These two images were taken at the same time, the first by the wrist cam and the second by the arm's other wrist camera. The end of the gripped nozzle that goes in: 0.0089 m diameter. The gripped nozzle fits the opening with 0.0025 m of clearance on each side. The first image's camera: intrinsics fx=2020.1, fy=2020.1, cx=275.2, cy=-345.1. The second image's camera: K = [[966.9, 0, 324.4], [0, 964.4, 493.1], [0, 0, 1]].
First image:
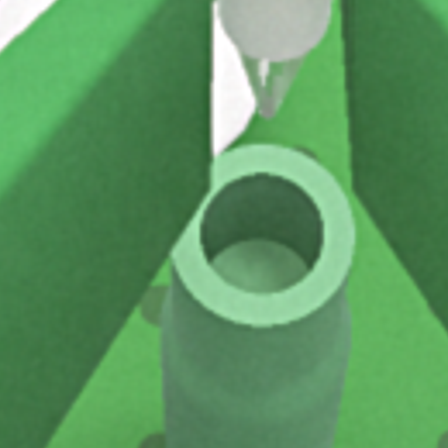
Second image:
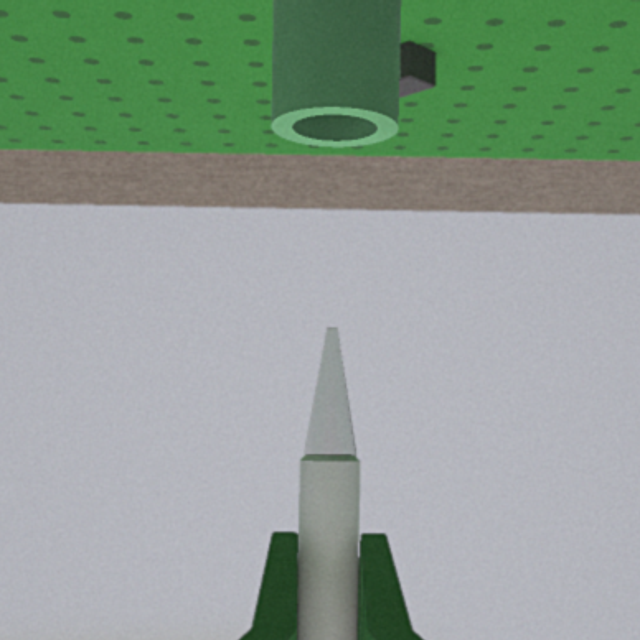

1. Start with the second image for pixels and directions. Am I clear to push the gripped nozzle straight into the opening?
Yes. It's lined up and straight, so push it straight in.
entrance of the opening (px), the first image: (262, 232)
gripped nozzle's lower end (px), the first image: (267, 109)
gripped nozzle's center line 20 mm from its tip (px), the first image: (273, 18)
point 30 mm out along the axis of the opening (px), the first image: (269, 122)
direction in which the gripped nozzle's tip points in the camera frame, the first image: [-0.03, 0.59, 0.80]
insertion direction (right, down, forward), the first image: [-0.03, 0.59, 0.80]
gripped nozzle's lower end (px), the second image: (332, 327)
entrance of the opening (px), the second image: (334, 128)
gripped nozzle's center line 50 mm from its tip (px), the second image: (327, 628)
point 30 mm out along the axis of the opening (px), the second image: (331, 315)
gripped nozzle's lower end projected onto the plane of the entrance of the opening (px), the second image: (336, 129)
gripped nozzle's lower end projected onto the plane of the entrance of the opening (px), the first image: (260, 228)
